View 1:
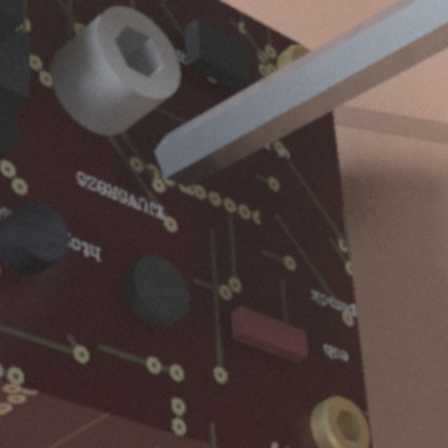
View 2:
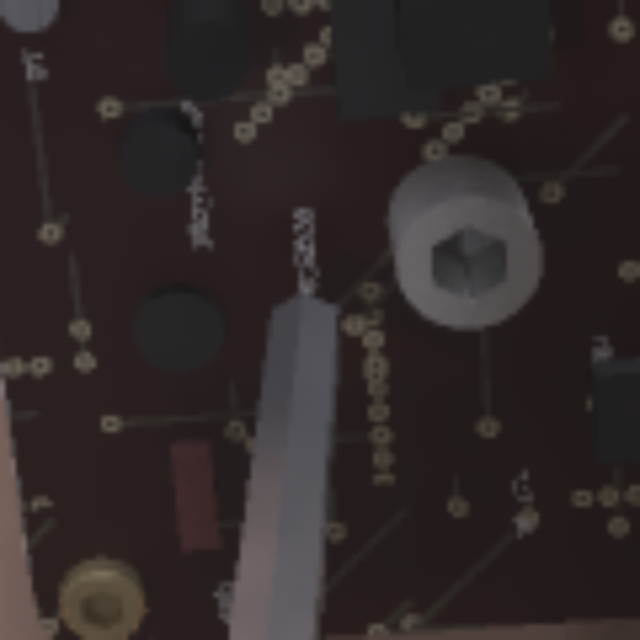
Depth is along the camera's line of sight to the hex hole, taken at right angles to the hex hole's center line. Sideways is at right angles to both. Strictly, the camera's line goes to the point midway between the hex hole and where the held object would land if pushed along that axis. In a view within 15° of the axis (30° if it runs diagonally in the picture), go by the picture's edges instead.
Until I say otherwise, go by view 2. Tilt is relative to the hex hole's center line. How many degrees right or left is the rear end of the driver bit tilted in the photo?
6° left.
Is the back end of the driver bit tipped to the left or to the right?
left
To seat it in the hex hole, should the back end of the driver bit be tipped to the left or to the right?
right
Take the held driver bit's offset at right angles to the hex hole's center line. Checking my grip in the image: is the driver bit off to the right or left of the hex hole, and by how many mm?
Left, 12 mm
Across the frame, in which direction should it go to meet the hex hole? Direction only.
right
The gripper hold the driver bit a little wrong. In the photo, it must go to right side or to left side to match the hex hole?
Right side
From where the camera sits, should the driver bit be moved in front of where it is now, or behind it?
in front
